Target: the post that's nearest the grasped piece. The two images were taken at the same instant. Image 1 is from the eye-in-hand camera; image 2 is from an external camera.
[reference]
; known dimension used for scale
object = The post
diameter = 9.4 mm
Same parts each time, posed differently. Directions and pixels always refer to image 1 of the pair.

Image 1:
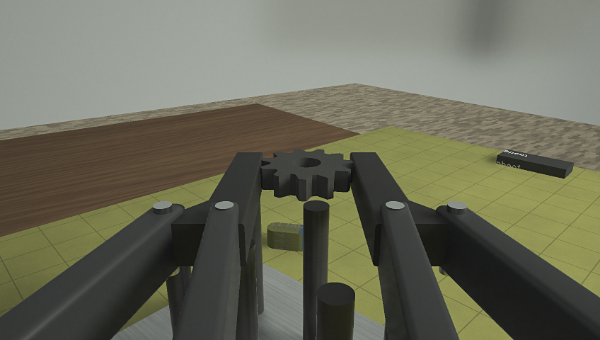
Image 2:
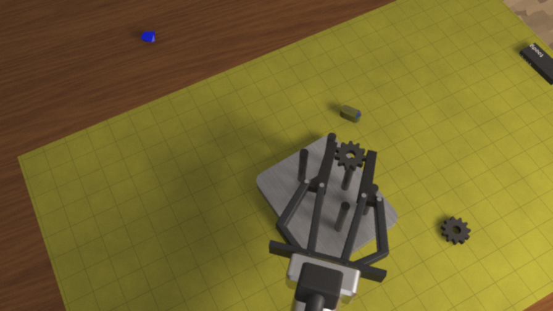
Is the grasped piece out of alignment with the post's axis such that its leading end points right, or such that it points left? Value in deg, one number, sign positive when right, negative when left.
0.0
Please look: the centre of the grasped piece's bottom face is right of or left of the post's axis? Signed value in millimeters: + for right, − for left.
-3.6
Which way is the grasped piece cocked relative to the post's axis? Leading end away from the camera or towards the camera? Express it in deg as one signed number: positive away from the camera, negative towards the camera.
0.0
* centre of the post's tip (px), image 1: [316, 205]

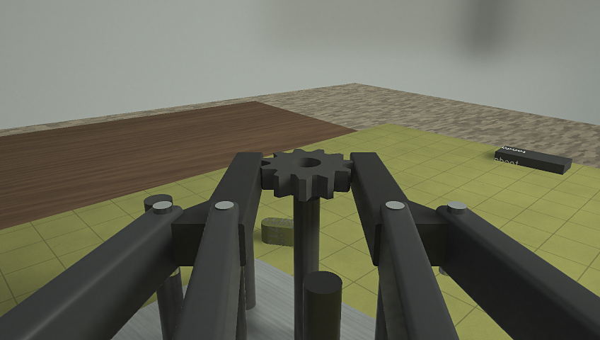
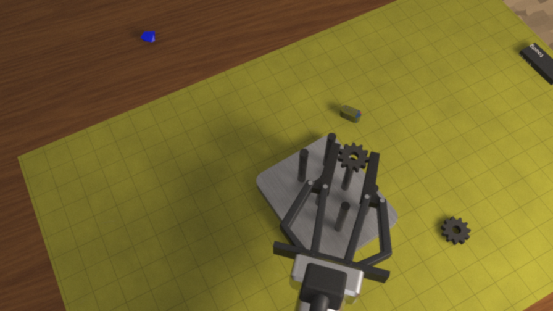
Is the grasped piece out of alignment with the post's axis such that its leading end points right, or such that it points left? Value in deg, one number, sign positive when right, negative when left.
0.0
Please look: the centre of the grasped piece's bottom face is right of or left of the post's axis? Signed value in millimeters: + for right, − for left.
-0.2
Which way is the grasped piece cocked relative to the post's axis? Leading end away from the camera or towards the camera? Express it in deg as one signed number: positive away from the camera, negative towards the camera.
0.0
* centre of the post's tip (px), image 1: [306, 196]
